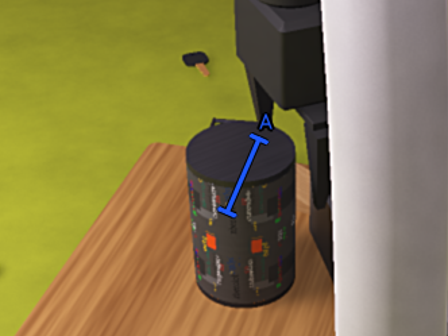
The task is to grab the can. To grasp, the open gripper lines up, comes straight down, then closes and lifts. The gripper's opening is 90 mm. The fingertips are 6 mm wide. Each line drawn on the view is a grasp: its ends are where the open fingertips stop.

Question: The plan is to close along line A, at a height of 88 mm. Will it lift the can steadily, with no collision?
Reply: Yes.
